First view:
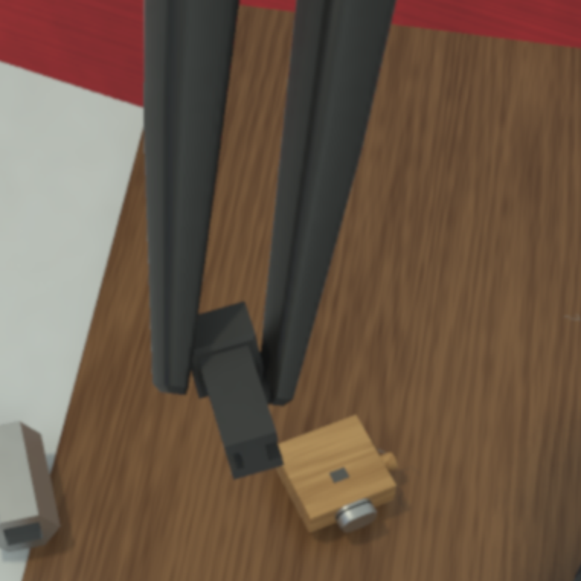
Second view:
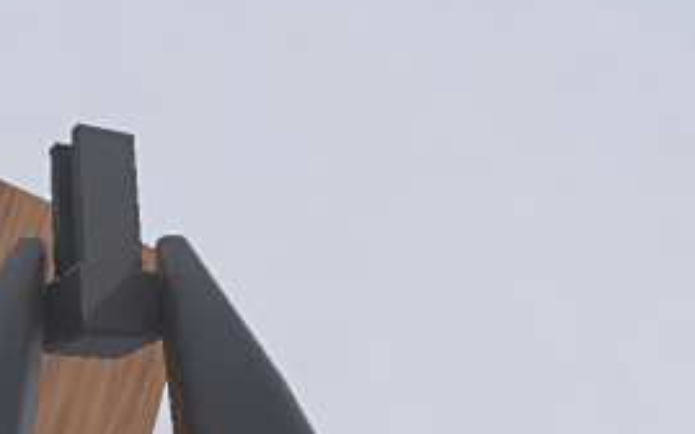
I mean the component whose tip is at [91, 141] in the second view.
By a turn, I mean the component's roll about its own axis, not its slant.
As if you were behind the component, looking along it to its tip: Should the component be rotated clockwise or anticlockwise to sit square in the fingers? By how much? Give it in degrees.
29 degrees anticlockwise
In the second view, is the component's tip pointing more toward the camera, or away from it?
away
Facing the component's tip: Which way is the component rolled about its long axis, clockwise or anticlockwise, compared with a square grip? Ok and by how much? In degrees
29 degrees anticlockwise
